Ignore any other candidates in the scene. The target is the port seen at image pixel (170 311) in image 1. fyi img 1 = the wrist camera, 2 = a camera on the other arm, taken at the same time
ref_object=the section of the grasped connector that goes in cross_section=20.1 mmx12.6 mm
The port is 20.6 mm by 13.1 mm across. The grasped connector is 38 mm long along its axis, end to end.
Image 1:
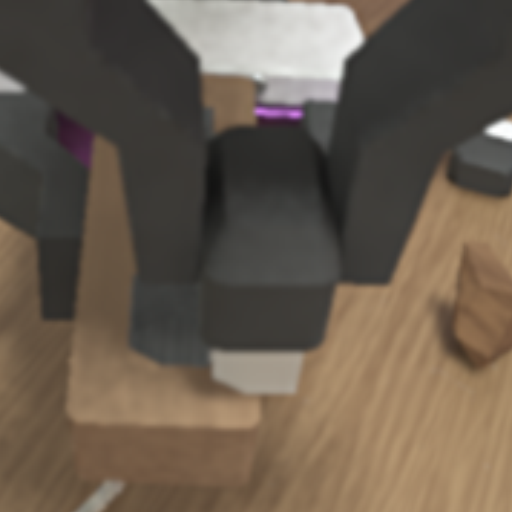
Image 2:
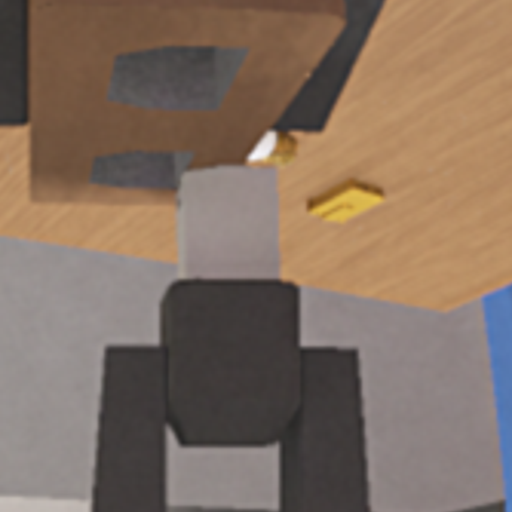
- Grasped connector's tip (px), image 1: (250, 340)
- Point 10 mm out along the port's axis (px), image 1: (171, 273)
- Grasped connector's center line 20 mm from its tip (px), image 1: (260, 260)
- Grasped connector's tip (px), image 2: (223, 183)
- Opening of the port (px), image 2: (138, 171)
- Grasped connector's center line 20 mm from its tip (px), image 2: (225, 319)
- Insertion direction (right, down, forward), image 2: [0.00, -1.00, 0.03]
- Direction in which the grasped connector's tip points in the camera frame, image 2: [0.01, -1.00, 0.03]
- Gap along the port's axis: 0.2 mm
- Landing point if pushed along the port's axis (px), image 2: (223, 181)
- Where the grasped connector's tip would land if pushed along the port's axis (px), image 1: (250, 341)

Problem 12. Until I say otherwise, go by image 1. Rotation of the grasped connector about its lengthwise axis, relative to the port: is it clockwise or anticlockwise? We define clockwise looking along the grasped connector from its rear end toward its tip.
Anticlockwise

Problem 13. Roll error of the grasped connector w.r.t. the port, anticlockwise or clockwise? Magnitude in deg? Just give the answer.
3° anticlockwise

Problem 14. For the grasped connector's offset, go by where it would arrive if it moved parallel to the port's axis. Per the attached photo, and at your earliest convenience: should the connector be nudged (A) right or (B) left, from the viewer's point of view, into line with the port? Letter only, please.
B

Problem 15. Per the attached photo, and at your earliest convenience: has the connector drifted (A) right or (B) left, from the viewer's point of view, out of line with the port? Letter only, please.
A

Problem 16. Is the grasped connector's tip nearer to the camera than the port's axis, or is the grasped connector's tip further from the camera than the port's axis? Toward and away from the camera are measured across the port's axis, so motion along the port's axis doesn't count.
Nearer

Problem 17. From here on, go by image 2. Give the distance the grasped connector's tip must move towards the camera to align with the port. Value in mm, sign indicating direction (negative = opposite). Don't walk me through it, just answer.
6.8

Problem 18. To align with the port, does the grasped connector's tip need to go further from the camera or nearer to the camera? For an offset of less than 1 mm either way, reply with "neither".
Nearer
